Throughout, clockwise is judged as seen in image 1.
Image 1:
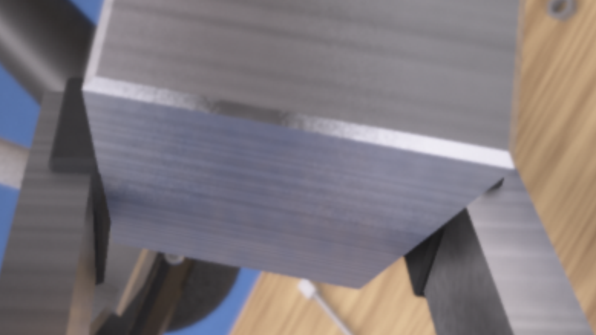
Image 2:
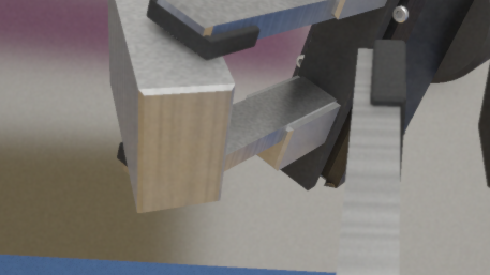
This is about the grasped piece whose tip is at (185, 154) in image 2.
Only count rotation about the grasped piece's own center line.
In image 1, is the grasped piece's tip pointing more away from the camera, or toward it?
Away
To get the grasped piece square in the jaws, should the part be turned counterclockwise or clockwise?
Counterclockwise
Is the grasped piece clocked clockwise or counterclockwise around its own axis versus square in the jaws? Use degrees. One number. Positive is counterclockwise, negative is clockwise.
-9
